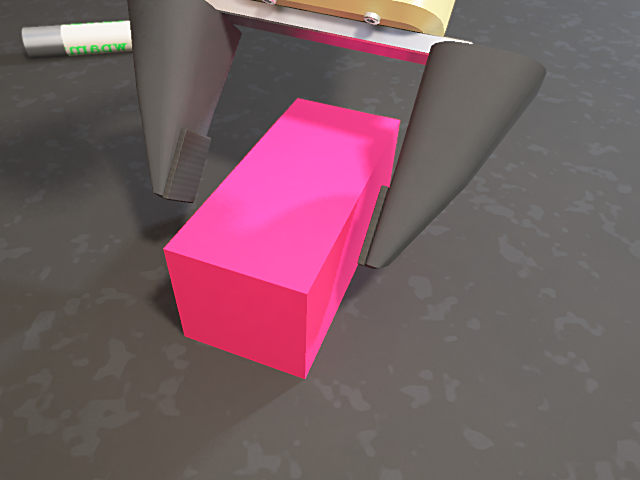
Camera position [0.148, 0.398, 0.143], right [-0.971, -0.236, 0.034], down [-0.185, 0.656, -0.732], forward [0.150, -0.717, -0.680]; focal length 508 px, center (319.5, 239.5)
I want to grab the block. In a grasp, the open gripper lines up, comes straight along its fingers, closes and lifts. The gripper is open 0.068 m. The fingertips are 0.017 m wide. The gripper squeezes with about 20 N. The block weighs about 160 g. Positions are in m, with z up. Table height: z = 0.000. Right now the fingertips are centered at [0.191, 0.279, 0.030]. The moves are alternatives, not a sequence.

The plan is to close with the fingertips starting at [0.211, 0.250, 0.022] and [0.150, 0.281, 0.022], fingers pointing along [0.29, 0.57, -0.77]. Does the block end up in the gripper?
No

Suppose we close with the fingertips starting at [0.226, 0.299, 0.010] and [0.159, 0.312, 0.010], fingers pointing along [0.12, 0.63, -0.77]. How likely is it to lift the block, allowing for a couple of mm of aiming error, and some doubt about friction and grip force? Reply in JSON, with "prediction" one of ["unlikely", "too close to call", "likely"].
{"prediction": "likely"}

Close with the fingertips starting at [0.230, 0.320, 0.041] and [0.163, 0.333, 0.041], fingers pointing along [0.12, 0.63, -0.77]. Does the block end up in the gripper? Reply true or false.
false

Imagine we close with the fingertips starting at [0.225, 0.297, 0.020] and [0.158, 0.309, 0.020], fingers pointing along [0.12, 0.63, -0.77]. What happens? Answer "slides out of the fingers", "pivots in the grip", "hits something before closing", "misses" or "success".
success

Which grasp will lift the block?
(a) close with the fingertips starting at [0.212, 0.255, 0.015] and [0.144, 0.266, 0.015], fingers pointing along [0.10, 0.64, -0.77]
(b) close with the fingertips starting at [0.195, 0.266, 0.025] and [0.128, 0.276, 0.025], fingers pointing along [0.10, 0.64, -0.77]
(a)

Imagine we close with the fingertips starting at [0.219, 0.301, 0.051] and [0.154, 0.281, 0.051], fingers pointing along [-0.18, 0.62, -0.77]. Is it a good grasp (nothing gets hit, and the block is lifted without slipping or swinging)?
No.

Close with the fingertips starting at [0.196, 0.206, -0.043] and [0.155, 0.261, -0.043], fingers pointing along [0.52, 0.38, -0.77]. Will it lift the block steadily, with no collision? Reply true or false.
false

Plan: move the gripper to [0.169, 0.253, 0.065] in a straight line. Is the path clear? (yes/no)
yes
